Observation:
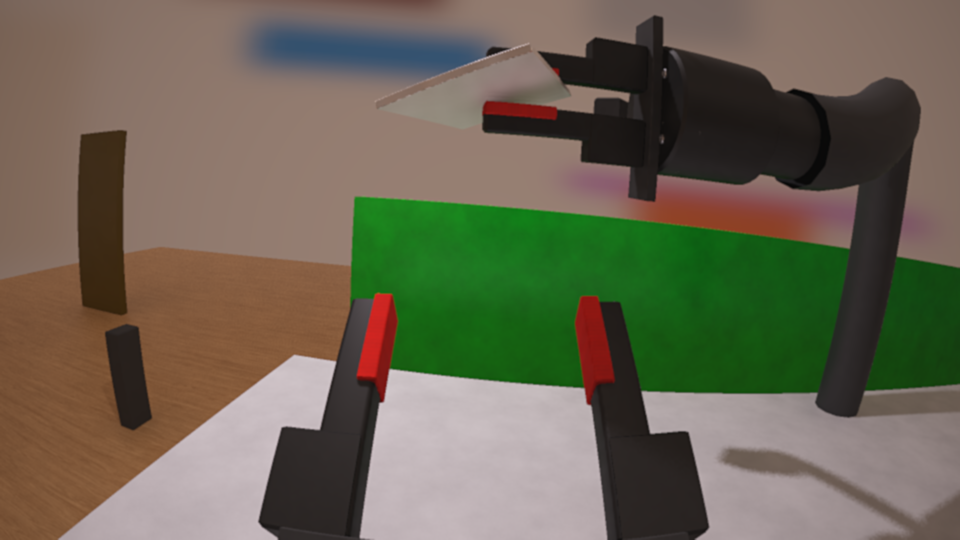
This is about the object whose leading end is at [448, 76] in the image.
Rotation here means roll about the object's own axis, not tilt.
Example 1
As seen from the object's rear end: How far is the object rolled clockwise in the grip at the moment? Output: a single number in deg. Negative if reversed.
18
